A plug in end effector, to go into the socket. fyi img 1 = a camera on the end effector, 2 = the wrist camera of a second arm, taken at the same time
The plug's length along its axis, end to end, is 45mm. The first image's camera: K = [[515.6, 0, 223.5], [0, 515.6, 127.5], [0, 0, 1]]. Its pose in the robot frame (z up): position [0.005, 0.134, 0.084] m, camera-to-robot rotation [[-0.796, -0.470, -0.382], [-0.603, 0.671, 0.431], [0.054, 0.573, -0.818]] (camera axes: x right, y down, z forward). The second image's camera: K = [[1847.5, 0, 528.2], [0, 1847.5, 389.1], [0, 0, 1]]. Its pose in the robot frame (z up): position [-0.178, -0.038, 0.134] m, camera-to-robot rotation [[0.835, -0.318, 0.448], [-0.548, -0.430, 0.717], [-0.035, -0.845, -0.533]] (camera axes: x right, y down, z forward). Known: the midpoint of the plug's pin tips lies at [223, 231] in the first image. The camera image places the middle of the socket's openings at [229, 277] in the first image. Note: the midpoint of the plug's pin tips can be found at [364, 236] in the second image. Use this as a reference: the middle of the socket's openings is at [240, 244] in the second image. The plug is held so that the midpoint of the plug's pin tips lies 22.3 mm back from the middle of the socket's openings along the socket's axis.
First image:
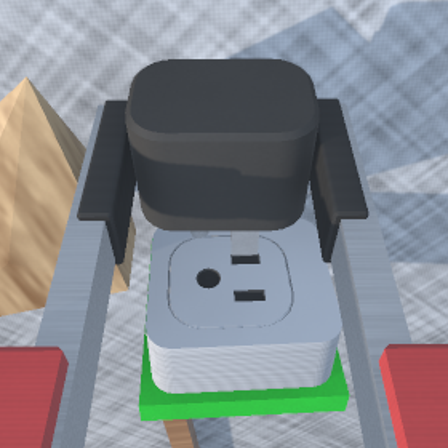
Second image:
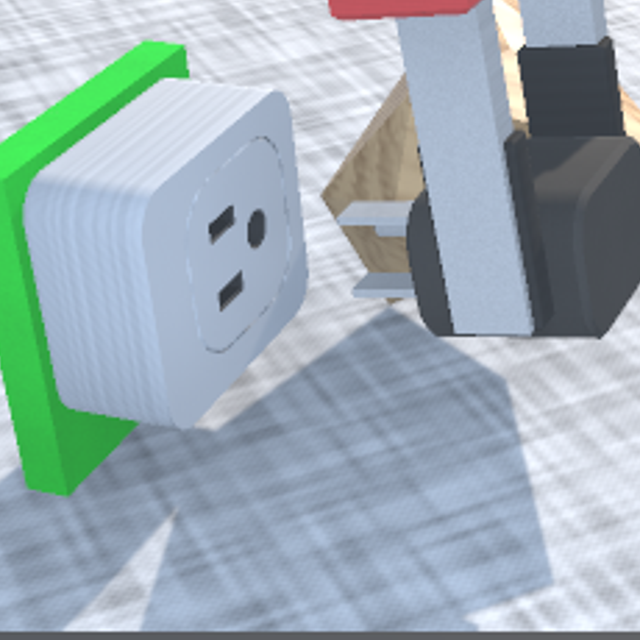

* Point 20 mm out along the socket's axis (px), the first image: [230, 227]
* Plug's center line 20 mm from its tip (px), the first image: [222, 178]
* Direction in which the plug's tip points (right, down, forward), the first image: [0.00, 0.73, 0.68]
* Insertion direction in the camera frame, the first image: [-0.01, 0.82, 0.57]
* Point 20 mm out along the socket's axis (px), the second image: [348, 260]
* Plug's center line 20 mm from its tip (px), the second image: [475, 236]
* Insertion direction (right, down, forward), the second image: [-0.94, -0.16, 0.31]
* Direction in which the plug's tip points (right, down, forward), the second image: [-0.93, -0.02, 0.37]
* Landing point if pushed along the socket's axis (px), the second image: [244, 219]
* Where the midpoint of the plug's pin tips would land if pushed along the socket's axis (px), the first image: [222, 288]
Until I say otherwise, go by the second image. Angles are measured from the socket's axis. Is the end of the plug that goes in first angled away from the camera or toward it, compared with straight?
away
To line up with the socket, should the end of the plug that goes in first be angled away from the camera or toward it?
toward
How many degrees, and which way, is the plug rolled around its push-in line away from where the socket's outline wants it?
3° clockwise.
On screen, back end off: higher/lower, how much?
Higher, 8°
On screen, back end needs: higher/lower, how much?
Lower, 8°
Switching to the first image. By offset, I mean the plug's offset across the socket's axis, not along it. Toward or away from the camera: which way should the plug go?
Away from the camera
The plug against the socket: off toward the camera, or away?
toward the camera
